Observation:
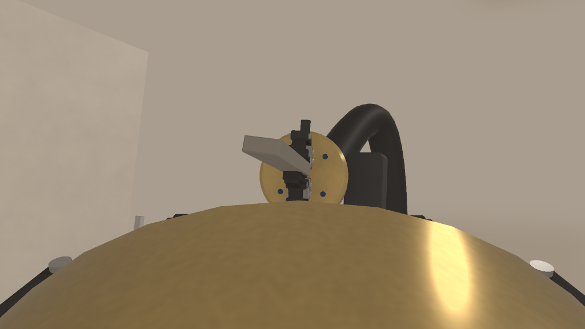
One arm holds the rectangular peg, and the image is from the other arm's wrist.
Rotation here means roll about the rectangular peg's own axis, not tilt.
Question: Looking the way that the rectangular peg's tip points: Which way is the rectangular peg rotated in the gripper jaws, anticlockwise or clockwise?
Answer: anticlockwise
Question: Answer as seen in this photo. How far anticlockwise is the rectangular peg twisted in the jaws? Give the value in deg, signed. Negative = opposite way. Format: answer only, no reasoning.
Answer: -5
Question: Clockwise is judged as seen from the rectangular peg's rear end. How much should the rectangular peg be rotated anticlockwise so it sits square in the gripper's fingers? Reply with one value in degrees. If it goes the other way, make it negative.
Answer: -5
